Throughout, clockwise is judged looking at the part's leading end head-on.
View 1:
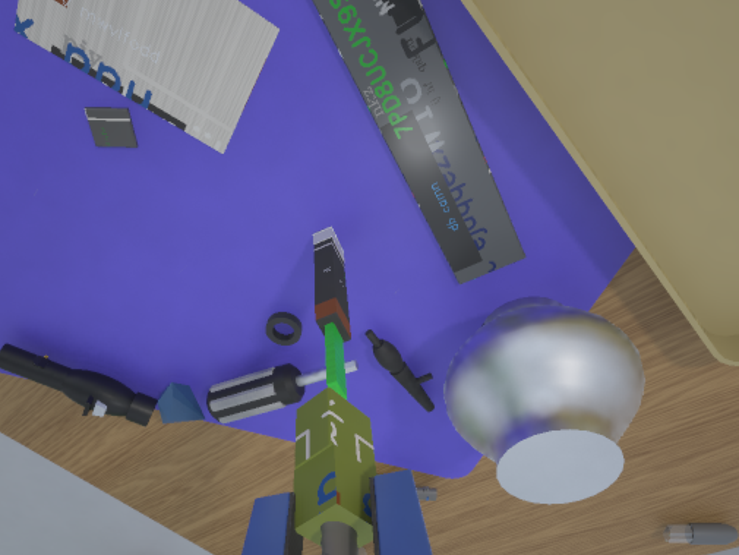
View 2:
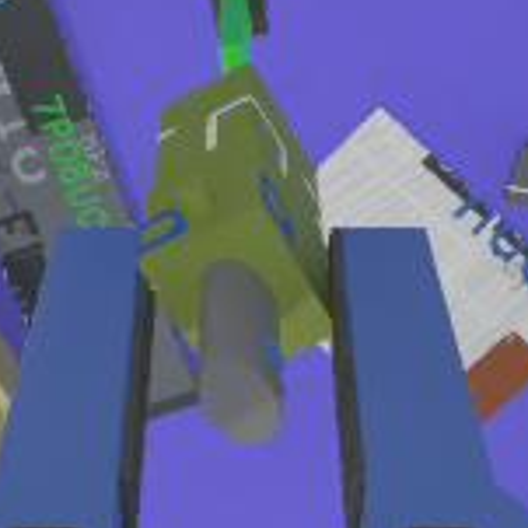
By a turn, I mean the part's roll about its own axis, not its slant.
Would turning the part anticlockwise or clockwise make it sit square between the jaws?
Anticlockwise
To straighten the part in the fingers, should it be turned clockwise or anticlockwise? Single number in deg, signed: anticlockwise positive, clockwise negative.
+29.0
